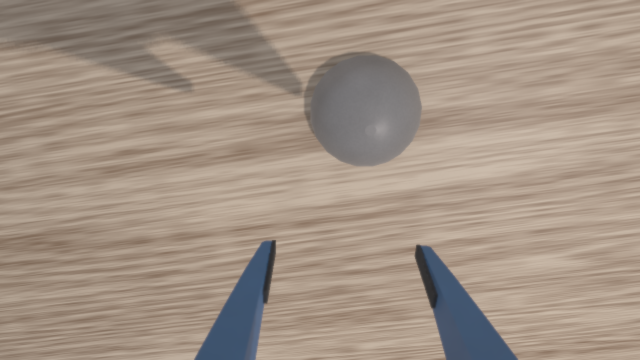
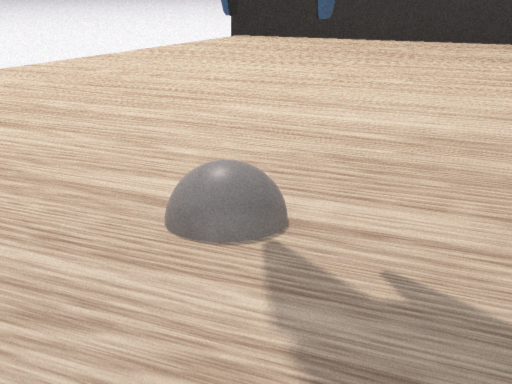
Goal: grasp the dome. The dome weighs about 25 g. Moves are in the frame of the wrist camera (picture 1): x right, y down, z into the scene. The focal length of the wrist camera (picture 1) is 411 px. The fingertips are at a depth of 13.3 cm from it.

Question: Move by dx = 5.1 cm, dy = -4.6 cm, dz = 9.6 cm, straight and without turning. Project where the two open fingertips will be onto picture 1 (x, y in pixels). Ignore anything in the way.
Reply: (385, 135) and (466, 138)

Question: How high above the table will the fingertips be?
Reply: -1.9 cm

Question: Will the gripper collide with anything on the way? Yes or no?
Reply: Yes

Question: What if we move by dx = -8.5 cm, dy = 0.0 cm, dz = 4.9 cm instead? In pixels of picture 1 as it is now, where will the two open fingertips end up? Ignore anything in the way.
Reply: (96, 228) and (198, 231)

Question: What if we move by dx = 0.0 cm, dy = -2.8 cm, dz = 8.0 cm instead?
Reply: (292, 166) and (379, 169)
